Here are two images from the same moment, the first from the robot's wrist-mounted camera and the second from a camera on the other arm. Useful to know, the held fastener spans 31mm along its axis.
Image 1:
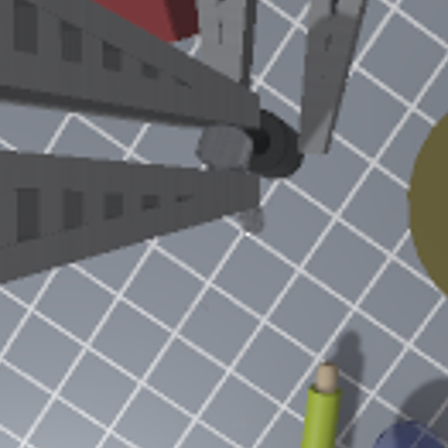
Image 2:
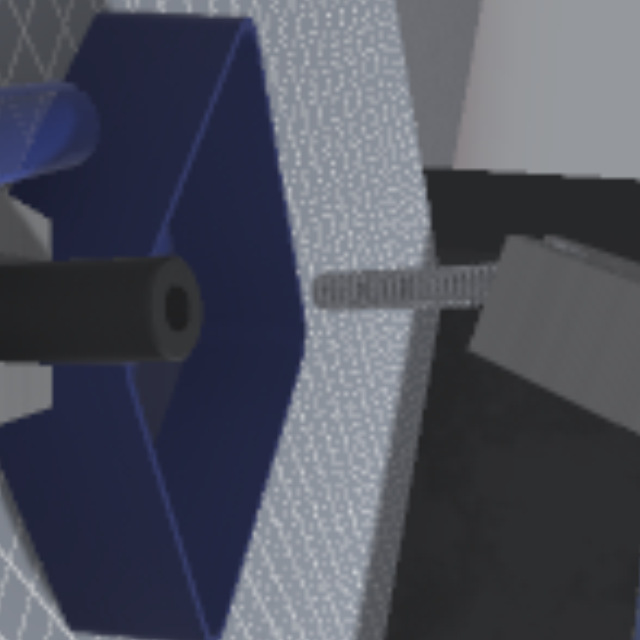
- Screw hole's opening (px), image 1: (255, 140)
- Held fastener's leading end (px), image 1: (253, 222)
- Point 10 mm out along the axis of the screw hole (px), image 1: (246, 136)
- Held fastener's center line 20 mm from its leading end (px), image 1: (234, 175)
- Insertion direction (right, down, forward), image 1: [-0.07, -0.08, 0.99]
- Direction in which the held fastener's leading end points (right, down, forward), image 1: [-0.08, 0.24, 0.97]
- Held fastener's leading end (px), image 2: (323, 292)
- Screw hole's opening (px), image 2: (177, 308)
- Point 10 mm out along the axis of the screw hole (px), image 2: (268, 304)
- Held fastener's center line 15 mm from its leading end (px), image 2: (435, 287)
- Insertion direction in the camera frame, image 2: [-0.92, -0.02, 0.39]
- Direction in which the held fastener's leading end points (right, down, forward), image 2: [-0.75, -0.07, 0.66]
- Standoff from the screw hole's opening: 9.7 mm
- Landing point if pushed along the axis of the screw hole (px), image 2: (240, 295)
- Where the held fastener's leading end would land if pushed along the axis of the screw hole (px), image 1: (261, 222)

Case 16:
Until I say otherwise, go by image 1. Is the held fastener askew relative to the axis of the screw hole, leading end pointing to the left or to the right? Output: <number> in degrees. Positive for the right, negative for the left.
-1

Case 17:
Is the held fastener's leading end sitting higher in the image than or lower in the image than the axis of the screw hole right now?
Lower

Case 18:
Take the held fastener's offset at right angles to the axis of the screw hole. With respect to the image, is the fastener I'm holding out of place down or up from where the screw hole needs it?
down

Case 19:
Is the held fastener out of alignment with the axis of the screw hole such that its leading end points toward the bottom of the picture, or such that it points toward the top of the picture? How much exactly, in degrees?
Down, 18°

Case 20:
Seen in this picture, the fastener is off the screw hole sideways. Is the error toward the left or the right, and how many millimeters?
Toward the right, 0.7 mm
